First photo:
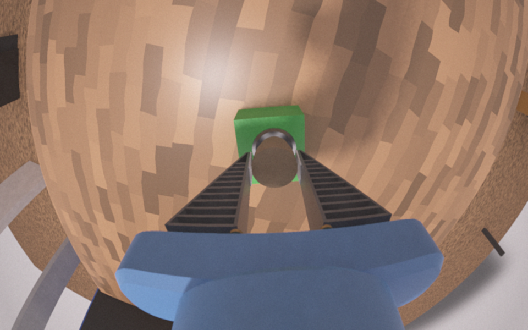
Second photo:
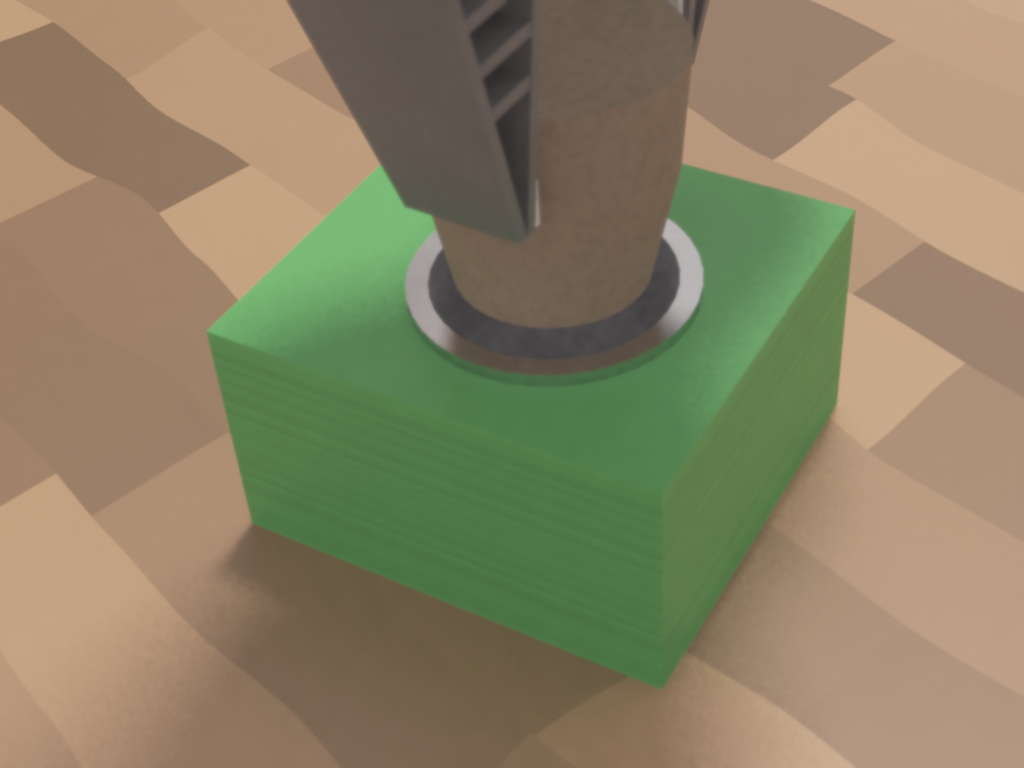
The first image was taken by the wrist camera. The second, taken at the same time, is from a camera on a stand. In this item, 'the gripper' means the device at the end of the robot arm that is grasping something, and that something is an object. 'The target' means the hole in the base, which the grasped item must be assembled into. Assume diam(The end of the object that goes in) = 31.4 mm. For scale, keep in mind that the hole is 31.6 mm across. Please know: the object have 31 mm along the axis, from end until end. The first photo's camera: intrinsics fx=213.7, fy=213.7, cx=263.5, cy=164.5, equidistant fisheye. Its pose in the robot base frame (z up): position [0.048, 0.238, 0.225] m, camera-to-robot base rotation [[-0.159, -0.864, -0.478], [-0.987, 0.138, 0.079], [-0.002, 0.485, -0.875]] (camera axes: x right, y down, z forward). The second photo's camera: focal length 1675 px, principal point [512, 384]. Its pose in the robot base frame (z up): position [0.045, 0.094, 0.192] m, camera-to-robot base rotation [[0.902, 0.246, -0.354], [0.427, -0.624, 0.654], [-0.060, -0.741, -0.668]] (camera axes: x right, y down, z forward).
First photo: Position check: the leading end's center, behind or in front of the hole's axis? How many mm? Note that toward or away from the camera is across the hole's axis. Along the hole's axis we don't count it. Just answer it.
behind, 0.1 mm
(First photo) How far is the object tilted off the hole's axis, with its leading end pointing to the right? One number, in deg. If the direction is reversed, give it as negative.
2
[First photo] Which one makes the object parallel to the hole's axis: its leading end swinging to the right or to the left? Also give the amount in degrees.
left, 2 deg
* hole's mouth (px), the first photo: [274, 149]
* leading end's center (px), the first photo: [274, 150]
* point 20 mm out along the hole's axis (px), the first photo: [275, 160]
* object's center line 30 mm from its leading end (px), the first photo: [274, 167]
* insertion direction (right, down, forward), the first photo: [0.00, -0.48, 0.87]
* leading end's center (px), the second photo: [552, 266]
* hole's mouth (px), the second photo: [553, 276]
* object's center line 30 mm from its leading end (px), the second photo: [545, 51]
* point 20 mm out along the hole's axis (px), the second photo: [546, 142]
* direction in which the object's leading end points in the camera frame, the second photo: [0.04, 0.76, 0.65]
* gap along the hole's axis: 1.5 mm
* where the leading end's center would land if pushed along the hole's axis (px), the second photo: [553, 275]
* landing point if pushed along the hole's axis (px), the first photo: [274, 149]
